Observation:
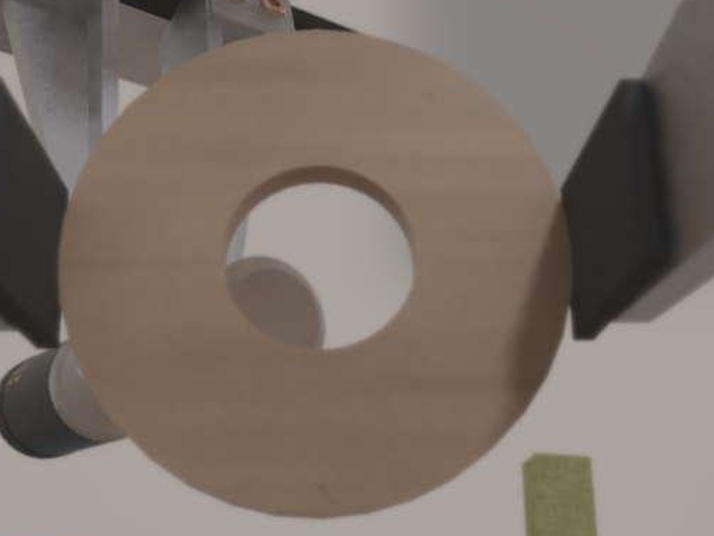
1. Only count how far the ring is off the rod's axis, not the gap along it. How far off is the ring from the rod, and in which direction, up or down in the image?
3 mm up
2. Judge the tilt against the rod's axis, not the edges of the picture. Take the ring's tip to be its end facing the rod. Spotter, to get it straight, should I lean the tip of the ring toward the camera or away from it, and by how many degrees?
Toward the camera, 28°
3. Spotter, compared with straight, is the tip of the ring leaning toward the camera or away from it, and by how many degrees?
Away from the camera, 28°
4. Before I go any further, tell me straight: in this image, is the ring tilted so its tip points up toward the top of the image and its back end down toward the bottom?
No
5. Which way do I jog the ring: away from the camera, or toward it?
away
